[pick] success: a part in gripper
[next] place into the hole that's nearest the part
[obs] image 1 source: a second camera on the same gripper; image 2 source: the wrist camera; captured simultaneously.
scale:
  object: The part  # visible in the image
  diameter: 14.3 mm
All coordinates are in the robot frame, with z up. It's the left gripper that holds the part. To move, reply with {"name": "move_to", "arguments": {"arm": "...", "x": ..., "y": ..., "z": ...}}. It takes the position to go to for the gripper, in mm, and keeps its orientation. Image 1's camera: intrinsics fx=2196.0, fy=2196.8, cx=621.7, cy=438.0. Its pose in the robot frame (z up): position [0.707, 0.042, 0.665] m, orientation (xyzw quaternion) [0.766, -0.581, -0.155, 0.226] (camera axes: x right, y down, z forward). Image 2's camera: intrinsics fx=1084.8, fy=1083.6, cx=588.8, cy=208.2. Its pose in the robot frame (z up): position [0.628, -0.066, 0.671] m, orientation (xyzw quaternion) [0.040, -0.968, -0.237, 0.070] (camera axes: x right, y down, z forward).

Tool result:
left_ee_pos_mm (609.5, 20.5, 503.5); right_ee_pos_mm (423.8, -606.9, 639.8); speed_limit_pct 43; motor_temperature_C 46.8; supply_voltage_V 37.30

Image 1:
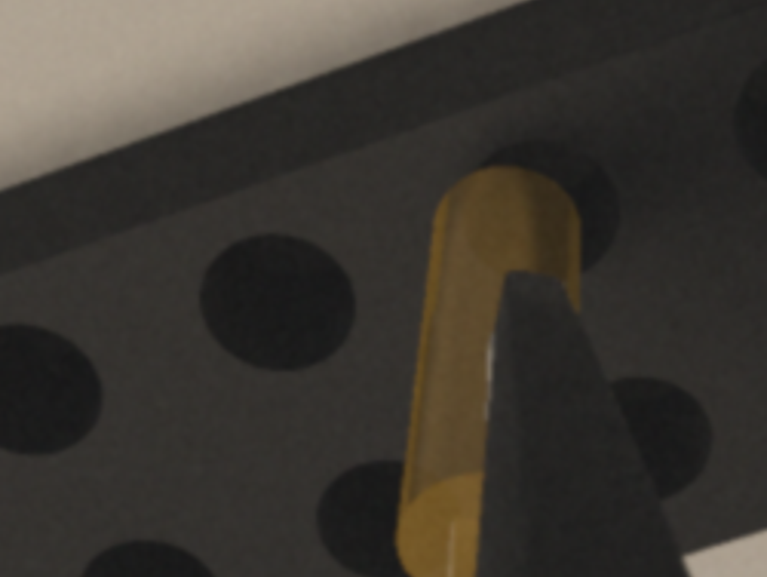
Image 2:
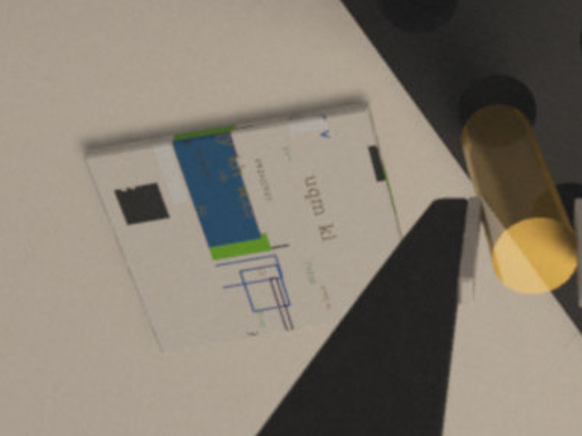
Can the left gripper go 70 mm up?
{"name": "move_to", "arguments": {"arm": "left", "x": 609.5, "y": 20.5, "z": 573.5}}
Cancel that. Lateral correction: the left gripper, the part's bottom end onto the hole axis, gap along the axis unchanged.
{"name": "move_to", "arguments": {"arm": "left", "x": 609.4, "y": 17.2, "z": 503.5}}
